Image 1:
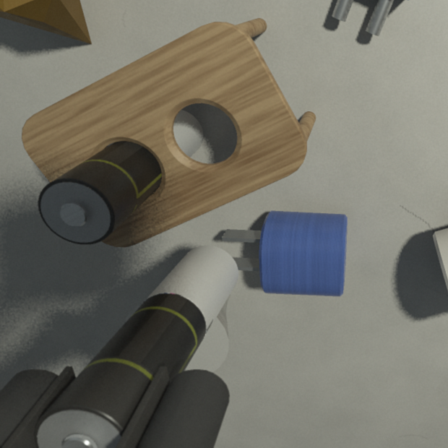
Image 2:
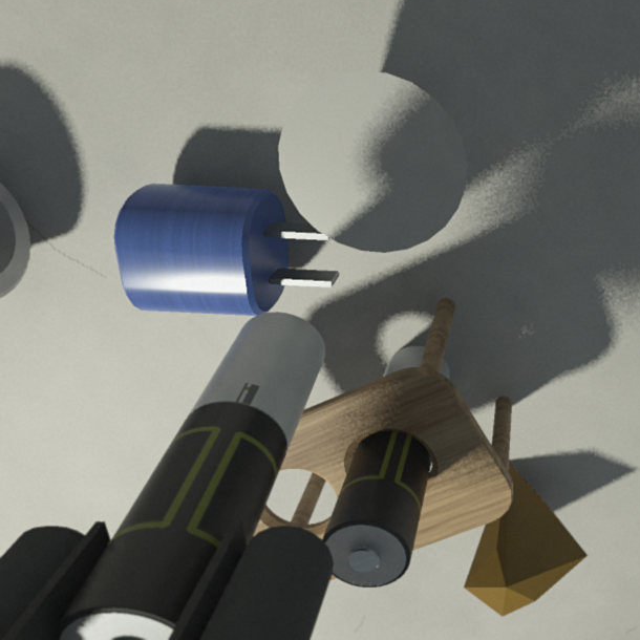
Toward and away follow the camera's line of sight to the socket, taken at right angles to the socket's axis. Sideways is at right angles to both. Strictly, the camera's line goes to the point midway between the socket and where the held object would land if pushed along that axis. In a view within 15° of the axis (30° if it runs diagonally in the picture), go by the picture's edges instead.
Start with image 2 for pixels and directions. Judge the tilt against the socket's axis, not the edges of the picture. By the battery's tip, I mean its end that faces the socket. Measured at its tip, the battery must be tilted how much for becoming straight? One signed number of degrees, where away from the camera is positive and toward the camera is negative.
+3.7°

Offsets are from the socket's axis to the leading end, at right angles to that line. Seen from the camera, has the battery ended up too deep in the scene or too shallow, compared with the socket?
Too shallow

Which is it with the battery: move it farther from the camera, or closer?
Move it farther from the camera, 40.6 mm.

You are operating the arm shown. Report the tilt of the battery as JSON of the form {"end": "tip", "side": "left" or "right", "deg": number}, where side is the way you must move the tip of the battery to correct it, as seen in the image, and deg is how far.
{"end": "tip", "side": "right", "deg": 4.3}

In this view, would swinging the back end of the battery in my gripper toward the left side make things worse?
No

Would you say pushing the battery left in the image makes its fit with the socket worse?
Yes
